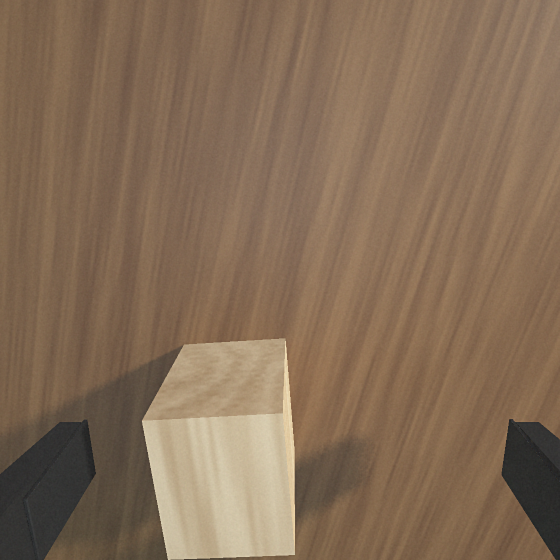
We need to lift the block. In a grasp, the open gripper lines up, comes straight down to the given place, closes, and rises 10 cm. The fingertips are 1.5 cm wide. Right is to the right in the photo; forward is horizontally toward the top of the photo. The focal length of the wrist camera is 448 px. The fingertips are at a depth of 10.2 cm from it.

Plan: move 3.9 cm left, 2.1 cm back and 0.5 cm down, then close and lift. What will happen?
It slips out as the fingers close.
